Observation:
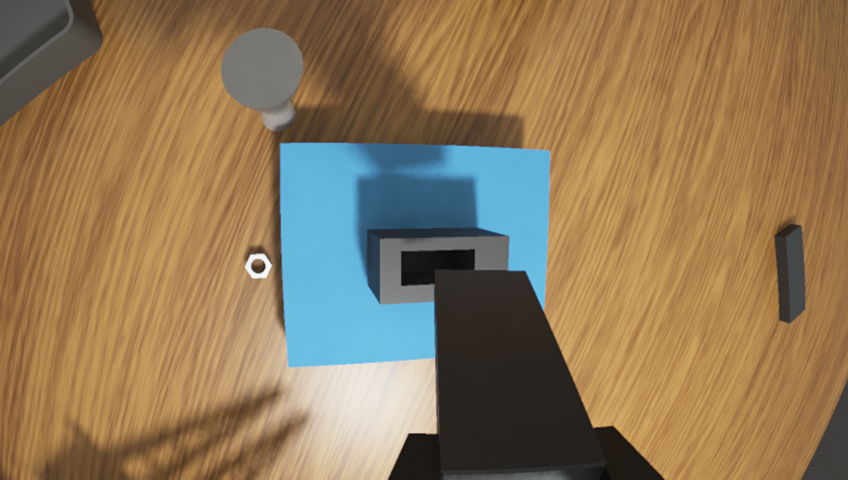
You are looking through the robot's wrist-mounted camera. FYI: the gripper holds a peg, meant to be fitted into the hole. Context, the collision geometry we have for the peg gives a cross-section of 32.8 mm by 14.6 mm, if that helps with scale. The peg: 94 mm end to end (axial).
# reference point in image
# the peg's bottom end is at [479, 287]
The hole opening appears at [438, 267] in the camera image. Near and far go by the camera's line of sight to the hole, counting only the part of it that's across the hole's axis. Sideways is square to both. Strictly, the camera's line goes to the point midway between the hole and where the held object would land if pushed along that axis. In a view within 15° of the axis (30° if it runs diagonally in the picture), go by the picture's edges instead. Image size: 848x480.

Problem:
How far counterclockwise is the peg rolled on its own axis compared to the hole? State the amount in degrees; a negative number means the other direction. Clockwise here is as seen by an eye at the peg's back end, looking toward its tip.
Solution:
2
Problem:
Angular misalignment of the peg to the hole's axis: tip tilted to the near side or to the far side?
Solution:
far side
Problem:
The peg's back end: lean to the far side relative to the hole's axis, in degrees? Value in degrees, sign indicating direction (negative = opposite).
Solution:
-5
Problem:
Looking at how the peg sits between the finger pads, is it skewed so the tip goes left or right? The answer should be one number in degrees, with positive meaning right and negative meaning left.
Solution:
0
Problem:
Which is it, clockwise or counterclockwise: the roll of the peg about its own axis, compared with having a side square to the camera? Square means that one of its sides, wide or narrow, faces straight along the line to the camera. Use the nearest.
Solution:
clockwise
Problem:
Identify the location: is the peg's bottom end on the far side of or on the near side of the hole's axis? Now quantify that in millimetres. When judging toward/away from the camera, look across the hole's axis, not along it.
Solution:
5 mm to the far side
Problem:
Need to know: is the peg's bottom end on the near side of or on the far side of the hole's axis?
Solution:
far side
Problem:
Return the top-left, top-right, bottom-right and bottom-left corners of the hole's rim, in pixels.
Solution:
[400, 251], [475, 249], [474, 282], [400, 286]
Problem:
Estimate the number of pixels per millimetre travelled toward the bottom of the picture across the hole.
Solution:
2.3
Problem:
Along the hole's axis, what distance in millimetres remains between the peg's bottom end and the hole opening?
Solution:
35 mm
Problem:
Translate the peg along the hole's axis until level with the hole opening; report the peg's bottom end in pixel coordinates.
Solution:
[450, 270]
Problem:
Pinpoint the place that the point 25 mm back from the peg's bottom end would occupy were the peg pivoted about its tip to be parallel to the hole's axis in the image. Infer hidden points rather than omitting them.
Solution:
[507, 304]
